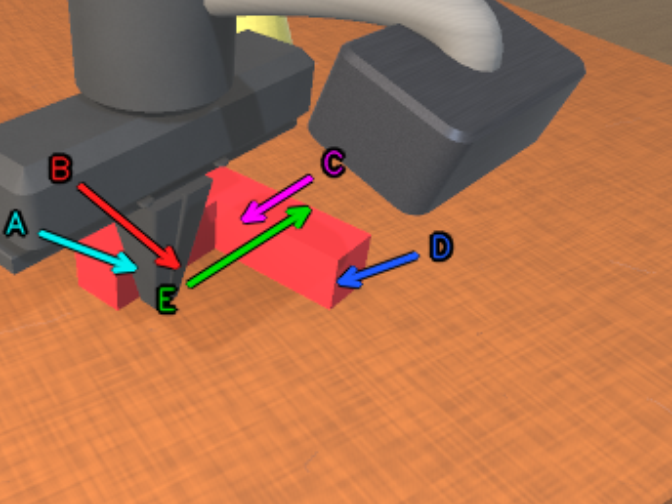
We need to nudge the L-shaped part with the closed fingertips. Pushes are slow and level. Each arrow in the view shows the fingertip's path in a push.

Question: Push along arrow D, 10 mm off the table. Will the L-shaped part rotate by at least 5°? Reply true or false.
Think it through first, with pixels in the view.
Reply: The push goes from (415, 255) to (341, 282).
In the view, it goes mostly left.
The center of mass is at (219, 235). Projected to the push's height, it's at (219, 241).
The push's line passes below the center of mass.
Pushing left, below the center of mass, turns it clockwise.
Answer: true
